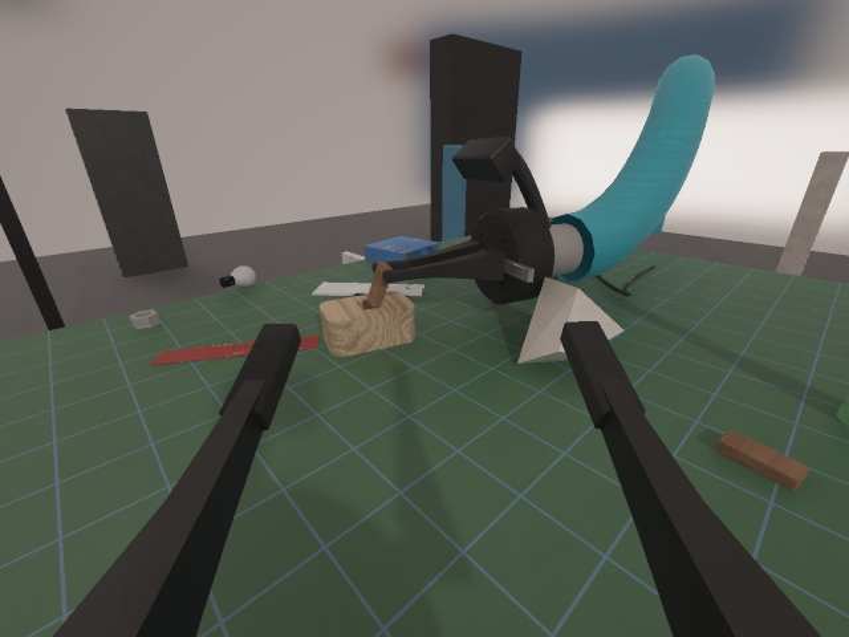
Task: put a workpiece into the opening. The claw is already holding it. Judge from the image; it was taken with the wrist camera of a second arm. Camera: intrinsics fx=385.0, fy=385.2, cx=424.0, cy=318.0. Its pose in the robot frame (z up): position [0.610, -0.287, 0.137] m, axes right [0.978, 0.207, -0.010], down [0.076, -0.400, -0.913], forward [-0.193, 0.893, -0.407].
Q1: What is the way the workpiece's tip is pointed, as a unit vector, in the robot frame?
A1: [-0.30, -0.17, -0.94]

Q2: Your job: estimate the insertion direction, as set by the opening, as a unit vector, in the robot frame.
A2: [0.00, 0.00, -1.00]

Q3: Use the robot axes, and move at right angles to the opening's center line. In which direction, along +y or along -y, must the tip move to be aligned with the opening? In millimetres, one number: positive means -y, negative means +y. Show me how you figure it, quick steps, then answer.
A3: Move right ≈ -5.7 mm, along [0.93, 0.36, 0.00]
Move to the far side ≈ 12.8 mm, along [-0.36, 0.93, 0.00]
y: -5.7 × 0.36 + 12.8 × 0.93 = 9.9 mm
=> -9.9

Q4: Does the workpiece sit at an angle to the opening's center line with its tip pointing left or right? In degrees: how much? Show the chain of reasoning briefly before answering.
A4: Tip at [373, 304]
30 mm back along its center line: [384, 268]
If it were straight, that would be at [370, 267]
The difference has a component of 13.5 px right
At about 1.31 px/mm, that's 13.5 / 1.31 = 10.3 mm
Its rear end leans asin(10.3 / 30) = 20° that way, so its tip points left
=> Left, 20 deg

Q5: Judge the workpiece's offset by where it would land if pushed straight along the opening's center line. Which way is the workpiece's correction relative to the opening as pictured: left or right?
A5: Left

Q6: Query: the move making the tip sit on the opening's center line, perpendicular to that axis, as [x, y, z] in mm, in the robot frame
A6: [-9.9, 9.9, 0.0]
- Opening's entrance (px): [366, 304]
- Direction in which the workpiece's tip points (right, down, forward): [-0.32, 0.90, 0.29]
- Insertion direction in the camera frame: [0.01, 0.91, 0.41]
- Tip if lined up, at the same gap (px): [365, 298]
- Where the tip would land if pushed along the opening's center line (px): [373, 309]
